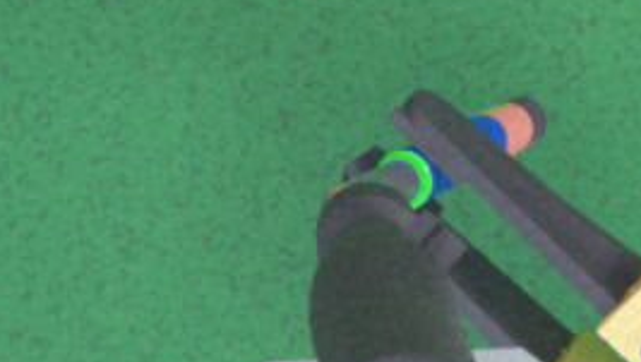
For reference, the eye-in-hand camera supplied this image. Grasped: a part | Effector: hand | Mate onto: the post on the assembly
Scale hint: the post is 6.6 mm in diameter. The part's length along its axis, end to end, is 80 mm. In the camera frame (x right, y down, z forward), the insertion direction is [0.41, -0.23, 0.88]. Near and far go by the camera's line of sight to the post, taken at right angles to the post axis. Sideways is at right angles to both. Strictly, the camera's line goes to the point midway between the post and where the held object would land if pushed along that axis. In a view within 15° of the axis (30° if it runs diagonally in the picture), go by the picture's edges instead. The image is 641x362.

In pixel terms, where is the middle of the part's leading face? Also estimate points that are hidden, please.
(367, 231)

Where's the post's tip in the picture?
(339, 211)

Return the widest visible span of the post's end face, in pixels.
31

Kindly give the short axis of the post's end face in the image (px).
28

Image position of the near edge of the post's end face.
(352, 205)

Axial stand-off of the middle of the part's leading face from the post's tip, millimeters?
7 mm

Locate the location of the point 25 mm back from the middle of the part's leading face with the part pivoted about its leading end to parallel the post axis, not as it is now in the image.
(284, 277)

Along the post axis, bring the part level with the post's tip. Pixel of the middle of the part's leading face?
(387, 221)

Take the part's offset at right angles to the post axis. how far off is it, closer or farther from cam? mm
closer, 6 mm

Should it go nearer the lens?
No

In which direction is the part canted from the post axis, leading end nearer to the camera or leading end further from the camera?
Further

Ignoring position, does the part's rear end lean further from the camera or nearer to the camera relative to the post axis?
Nearer
